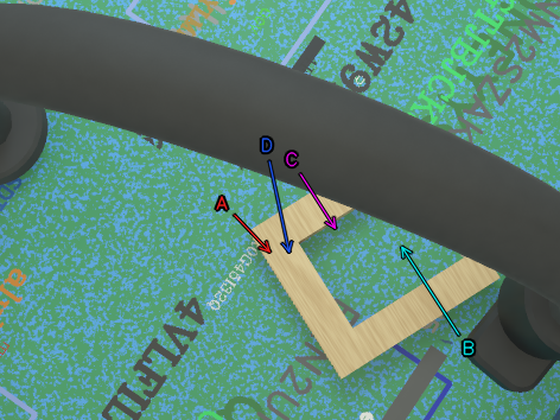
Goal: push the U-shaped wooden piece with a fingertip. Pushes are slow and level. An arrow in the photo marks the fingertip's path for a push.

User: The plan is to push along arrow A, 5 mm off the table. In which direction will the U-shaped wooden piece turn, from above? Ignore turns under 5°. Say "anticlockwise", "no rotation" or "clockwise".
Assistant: anticlockwise
